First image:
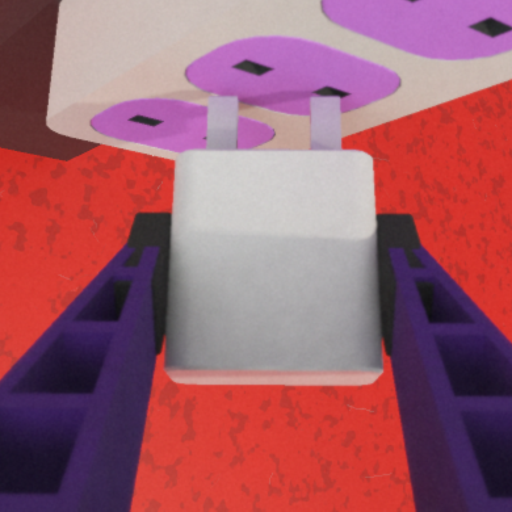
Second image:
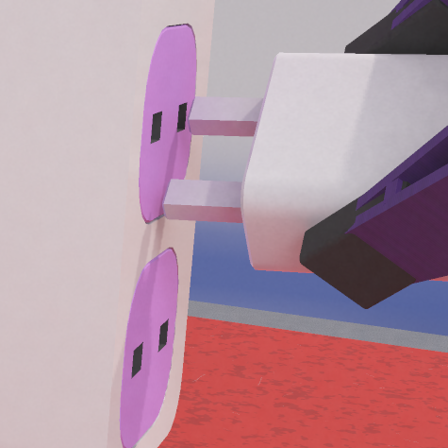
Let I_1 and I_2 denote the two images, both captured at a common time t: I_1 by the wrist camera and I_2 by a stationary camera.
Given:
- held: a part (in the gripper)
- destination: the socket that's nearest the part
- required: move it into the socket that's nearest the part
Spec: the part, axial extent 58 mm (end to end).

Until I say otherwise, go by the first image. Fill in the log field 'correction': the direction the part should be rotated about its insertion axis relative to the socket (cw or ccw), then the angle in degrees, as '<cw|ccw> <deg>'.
cw 39
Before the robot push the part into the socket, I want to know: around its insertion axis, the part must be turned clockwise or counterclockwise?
Clockwise
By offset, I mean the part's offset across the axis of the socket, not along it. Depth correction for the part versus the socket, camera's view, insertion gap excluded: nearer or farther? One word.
nearer
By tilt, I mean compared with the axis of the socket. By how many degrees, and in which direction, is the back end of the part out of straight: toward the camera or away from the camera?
5°, toward the camera
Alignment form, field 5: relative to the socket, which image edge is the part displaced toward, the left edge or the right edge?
Left edge
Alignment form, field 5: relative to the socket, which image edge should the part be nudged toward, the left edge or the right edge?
Right edge
